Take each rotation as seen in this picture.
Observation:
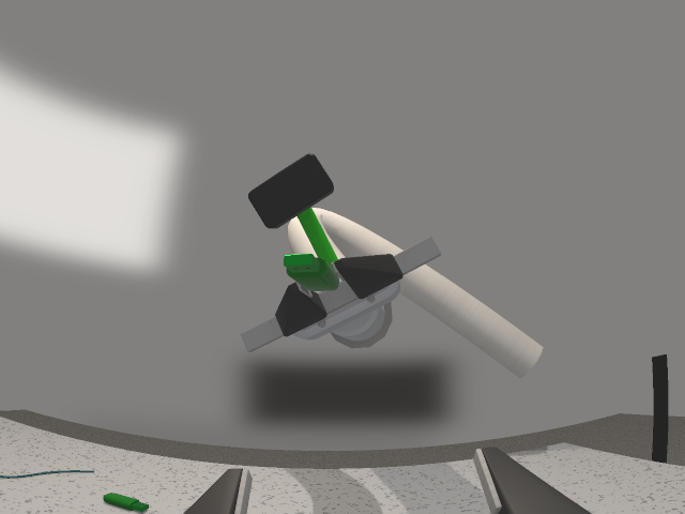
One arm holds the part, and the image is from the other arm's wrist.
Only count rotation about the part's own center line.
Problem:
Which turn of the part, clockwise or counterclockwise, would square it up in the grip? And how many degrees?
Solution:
25° counterclockwise
